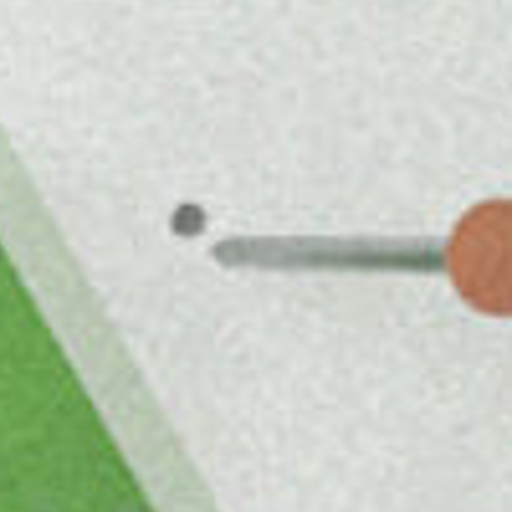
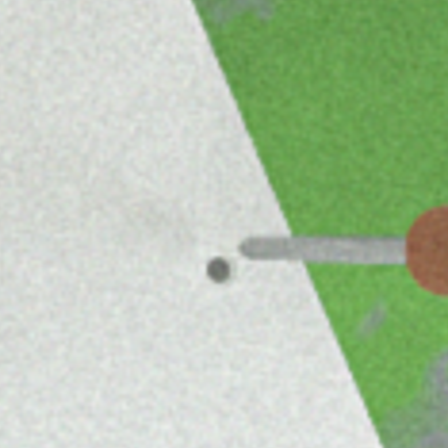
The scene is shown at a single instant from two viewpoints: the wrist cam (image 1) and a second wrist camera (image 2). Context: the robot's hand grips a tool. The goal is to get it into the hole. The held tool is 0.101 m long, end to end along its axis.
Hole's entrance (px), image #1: (191, 221)
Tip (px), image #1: (209, 252)
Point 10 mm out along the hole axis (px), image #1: (235, 232)
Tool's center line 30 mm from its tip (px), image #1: (414, 255)
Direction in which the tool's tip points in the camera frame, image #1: [-0.28, 0.00, 0.96]
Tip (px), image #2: (237, 247)
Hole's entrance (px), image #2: (221, 269)
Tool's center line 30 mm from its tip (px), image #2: (384, 249)
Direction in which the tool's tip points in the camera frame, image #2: [-0.28, 0.00, 0.96]
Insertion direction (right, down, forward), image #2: [-0.39, 0.07, 0.92]
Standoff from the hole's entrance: 3.4 mm
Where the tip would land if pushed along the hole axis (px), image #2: (220, 249)
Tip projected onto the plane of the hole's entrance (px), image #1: (194, 248)
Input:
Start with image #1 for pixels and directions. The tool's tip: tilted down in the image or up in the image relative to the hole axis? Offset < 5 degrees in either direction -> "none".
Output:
Down
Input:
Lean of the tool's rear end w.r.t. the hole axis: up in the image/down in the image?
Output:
Up
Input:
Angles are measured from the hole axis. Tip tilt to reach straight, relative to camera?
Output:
5.1° away from the camera.
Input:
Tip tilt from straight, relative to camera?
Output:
5.1° toward the camera.
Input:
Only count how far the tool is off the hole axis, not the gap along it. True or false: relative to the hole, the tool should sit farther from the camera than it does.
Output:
False
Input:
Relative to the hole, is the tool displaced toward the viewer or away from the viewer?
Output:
Away from the viewer
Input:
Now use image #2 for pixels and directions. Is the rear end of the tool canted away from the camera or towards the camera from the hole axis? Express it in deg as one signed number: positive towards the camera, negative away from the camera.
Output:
7.3
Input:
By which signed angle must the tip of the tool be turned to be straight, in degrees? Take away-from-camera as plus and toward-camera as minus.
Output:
-7.3°
